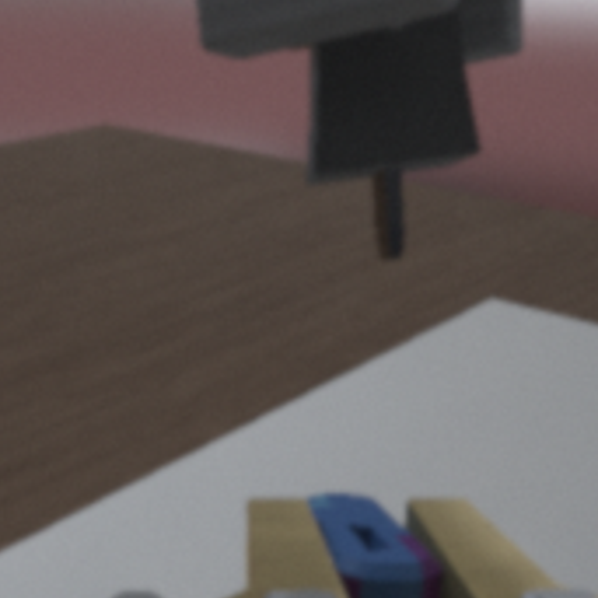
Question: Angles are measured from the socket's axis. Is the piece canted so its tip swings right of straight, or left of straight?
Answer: Right
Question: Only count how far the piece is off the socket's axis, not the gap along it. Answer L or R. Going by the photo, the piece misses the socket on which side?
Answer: R
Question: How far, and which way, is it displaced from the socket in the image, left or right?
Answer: 1 mm right
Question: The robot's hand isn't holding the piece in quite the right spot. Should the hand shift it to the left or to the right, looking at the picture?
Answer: It should shift it to the left.
